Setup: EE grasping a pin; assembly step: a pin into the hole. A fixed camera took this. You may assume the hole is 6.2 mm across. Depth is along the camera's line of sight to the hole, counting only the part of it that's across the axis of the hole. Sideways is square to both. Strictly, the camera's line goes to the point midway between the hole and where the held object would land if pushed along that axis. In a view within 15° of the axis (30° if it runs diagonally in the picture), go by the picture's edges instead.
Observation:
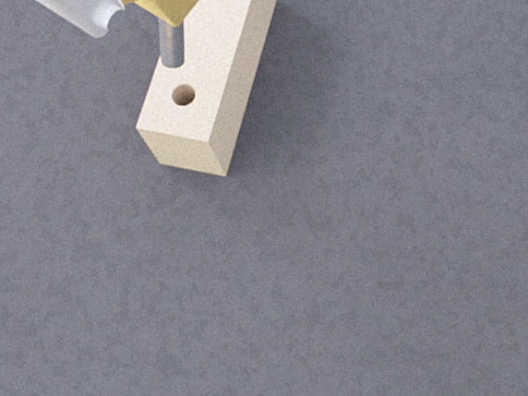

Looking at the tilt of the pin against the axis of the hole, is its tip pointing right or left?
left

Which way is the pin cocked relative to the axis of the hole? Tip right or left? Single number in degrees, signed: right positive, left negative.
-17

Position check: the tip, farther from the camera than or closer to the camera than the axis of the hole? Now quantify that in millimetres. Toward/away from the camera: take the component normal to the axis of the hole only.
2.2 mm closer

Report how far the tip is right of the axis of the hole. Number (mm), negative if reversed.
1.5

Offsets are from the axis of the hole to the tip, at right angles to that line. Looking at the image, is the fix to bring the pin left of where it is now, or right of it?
The fix is to bring it left.

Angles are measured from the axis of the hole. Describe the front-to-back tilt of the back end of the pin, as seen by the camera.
Leaning away from the camera

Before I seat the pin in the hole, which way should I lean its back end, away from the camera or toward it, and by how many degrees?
Toward the camera, by 13 degrees.

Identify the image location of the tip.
(173, 60)

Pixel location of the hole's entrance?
(183, 94)

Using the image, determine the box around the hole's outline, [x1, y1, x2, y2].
[171, 83, 195, 105]

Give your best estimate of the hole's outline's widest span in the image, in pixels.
25

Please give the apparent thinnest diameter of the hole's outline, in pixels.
22

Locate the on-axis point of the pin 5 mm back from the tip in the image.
(172, 45)

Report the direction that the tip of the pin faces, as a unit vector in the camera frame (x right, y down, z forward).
[-0.11, 0.70, 0.70]

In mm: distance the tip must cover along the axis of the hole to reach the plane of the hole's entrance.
23.0 mm

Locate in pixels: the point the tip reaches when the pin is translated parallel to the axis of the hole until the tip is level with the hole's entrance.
(192, 99)
